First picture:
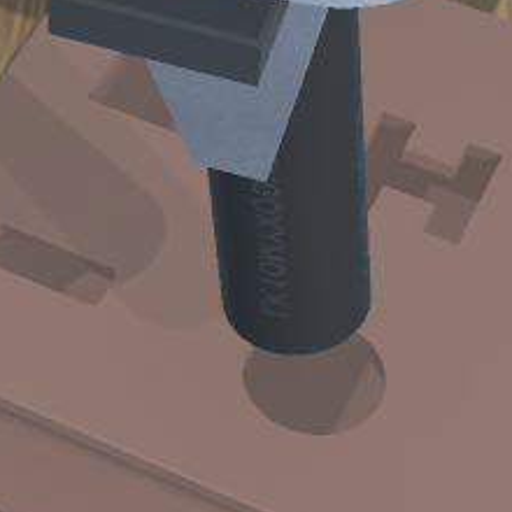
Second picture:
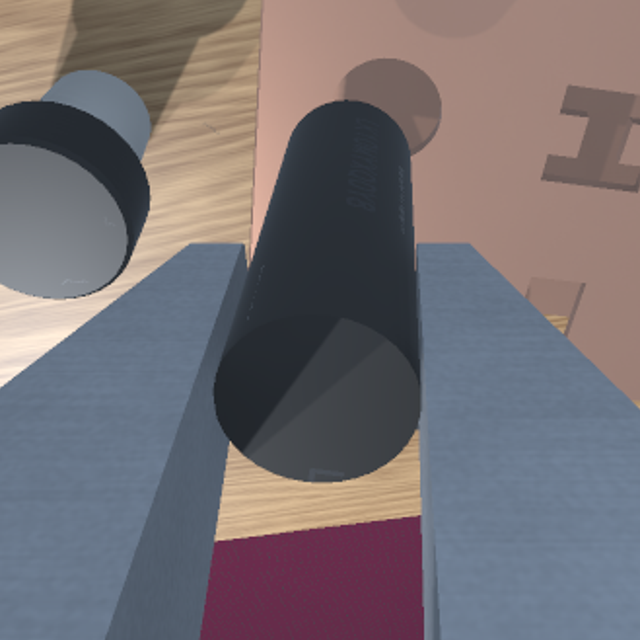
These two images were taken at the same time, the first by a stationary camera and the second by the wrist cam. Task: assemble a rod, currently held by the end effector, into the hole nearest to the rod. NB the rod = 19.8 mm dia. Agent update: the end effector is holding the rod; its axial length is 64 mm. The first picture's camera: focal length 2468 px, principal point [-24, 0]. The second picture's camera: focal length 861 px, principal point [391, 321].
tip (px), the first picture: [296, 296]
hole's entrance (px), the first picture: [313, 374]
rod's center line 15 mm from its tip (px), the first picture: [290, 222]
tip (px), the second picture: [348, 161]
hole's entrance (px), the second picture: [386, 111]
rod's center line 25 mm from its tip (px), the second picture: [339, 229]
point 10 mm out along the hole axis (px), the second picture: [386, 137]
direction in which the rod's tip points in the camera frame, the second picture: [0.00, -0.52, 0.86]
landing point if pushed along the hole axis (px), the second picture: [353, 96]
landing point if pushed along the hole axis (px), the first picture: [282, 401]
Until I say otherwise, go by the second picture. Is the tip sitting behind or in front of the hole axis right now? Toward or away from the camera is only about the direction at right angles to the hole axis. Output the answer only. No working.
in front
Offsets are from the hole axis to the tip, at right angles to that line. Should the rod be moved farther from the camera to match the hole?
Yes
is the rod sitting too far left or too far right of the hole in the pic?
too far left
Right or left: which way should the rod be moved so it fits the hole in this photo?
right
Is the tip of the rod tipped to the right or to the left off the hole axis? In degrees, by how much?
right, 0.7°
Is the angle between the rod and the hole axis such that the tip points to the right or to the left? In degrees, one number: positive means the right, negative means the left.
0.7
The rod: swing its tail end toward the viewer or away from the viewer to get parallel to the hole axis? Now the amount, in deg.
away, 7.6°
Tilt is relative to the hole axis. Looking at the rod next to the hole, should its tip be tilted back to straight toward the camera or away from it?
Its tip should be tilted back toward the camera.
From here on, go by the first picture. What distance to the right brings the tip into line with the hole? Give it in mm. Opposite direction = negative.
3.8
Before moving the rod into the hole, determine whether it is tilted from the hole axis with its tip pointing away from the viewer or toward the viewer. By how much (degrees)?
toward, 0.9°
